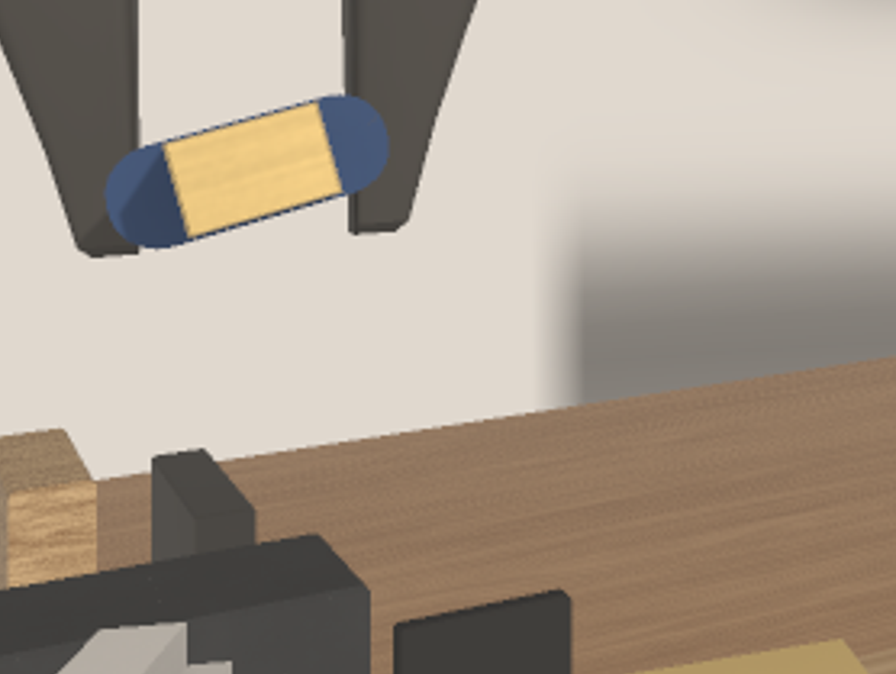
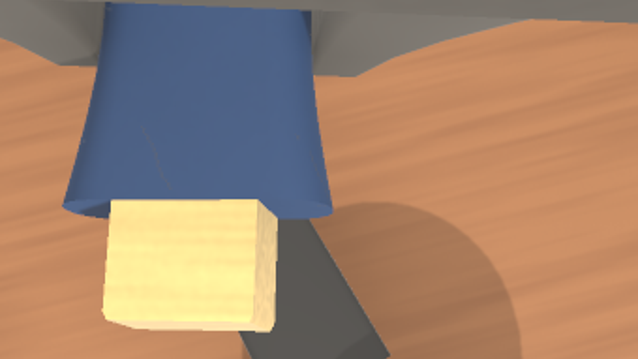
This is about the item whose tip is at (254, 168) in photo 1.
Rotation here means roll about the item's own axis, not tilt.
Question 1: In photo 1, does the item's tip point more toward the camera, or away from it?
toward

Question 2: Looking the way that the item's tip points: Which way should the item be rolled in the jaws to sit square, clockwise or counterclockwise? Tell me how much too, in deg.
13 degrees counterclockwise

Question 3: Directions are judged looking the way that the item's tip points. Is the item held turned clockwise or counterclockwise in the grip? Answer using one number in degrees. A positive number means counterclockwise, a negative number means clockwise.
-13

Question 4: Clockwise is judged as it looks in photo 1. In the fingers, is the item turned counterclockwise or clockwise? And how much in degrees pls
13 degrees counterclockwise
